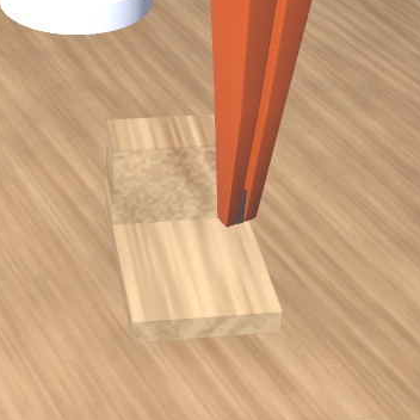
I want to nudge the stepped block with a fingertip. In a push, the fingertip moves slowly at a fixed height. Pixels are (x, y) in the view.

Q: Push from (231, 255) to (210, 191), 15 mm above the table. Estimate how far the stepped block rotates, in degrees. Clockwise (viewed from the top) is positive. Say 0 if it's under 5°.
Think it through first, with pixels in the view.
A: In the view, it goes mostly up.
The center of mass is at (182, 214).
The push's line passes right of the center of mass.
Pushing up, right of the center of mass, turns it counterclockwise.
Answer: -23
